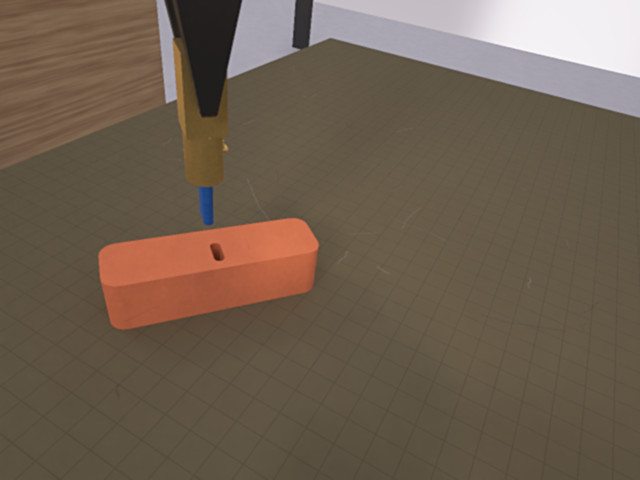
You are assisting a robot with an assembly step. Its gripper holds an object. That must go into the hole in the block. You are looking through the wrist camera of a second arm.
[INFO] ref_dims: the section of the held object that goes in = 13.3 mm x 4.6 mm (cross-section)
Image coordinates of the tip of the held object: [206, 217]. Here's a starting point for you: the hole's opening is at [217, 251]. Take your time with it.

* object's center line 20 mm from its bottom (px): [205, 179]
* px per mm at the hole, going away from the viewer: 1.4
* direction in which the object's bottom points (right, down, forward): [-0.11, 0.79, 0.60]
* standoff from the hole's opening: 15 mm
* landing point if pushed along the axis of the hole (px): [207, 243]

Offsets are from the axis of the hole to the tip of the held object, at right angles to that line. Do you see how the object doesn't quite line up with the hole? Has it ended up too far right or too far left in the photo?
It's ended up too far left.

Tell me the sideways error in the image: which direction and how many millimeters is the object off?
Left, 4 mm

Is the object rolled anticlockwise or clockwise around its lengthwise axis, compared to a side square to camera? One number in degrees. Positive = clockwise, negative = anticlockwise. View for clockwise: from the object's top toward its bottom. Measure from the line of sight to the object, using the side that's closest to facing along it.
-10

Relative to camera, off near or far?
Far

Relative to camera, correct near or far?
Near
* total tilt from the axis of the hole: 0°
